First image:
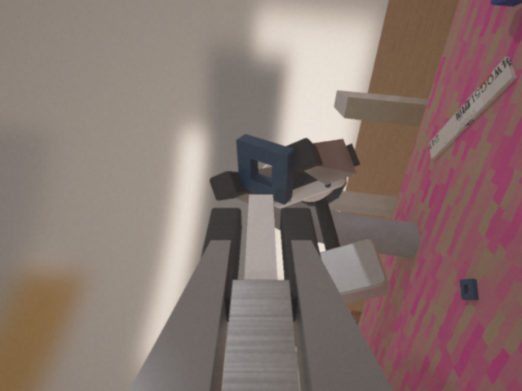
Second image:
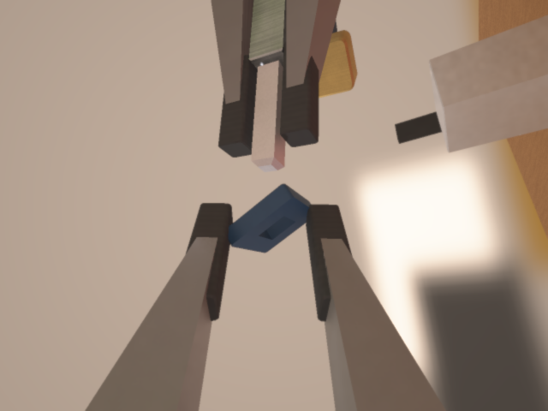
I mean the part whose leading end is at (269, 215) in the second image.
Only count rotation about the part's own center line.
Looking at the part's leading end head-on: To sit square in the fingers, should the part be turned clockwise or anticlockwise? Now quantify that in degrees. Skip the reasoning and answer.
29.8° anticlockwise

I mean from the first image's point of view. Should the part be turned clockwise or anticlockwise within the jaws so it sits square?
Anticlockwise

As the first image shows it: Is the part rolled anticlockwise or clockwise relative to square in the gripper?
Clockwise
